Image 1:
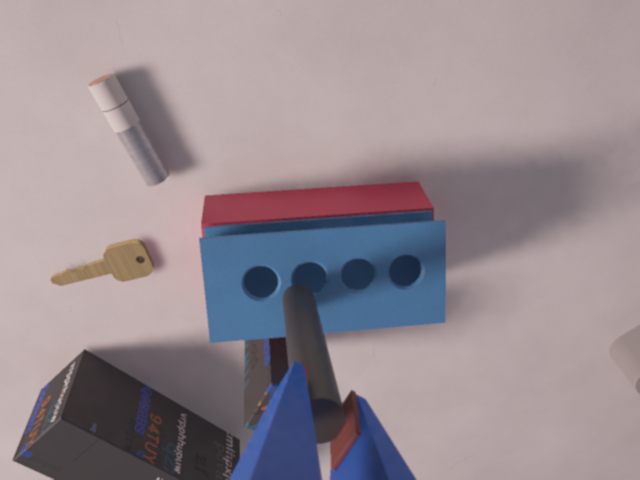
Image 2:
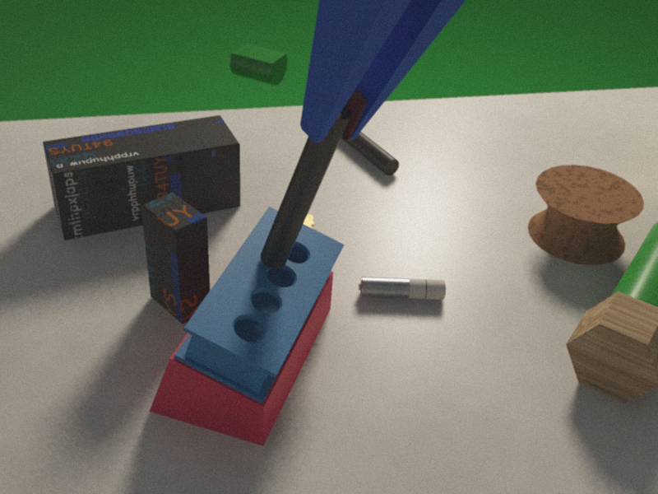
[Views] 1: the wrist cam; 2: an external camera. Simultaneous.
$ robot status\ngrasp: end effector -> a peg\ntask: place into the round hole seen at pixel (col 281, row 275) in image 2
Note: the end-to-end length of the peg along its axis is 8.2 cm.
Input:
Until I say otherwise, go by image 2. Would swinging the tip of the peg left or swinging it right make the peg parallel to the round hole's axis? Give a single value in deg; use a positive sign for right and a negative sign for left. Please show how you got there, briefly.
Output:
Tip at [273, 258]
50 mm back along its center line: [309, 174]
If it were straight, that would be at [309, 174]
The difference has a component of 0.1 px left
At about 2.48 px/mm, that's 0.1 / 2.48 = 0.0 mm
Its rear end leans asin(0.0 / 50) = 0° that way
Answer: 0

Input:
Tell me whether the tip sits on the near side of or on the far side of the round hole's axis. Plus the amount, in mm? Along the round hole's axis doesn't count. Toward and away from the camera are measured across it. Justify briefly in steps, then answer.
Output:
Image 2: tip at [273, 258], round hole at [281, 275]
Image 1: tip at [298, 299], round hole at [310, 279]
Let g be the gap along the axis, d the offset away from image 2's camera, and s the offset to the right in image 2
s ≈ -6.2 mm
In image 2 it looks 5.3 mm out along the axis: 0.73 g + 0.68 d + 0.01 s = 5.3
In image 1 it looks -6.1 mm across the axis (right is positive): -1.0 d + 0.09 s = -6.1
Solving: g = 2.2 mm, d = 5.5 mm
Answer: Far side, 5.5 mm
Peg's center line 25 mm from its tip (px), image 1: [303, 325]
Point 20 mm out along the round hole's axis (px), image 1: [314, 297]
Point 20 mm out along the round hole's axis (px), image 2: [295, 243]
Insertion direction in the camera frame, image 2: [-0.34, 0.69, 0.64]
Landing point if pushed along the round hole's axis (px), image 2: [271, 261]
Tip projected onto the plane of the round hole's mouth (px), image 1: [297, 297]

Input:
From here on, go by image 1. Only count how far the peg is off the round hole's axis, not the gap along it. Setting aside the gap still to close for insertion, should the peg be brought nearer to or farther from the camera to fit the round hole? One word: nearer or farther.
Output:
nearer
